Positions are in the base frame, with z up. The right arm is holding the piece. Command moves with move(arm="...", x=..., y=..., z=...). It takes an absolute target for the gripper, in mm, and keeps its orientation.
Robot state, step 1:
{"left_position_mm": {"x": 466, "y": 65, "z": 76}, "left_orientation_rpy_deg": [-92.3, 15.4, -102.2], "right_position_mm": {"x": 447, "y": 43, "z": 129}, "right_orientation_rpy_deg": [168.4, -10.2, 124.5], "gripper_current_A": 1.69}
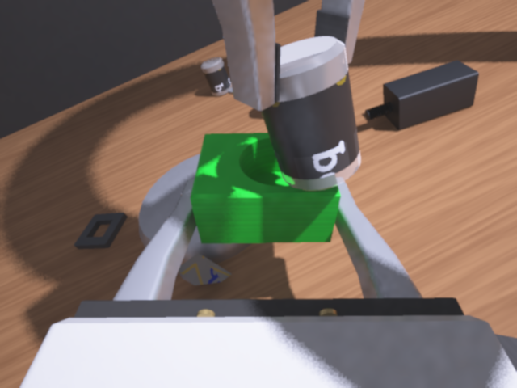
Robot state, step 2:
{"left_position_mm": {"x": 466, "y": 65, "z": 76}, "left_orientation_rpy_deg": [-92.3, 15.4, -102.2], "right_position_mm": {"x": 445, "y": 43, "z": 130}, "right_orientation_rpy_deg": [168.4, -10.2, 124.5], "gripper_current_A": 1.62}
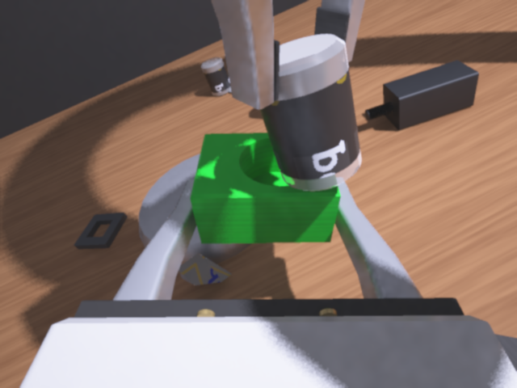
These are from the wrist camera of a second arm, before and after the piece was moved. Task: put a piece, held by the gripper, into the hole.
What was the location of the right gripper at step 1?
{"x": 447, "y": 43, "z": 129}
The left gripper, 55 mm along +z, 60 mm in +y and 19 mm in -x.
move(arm="left", x=447, y=125, z=131)
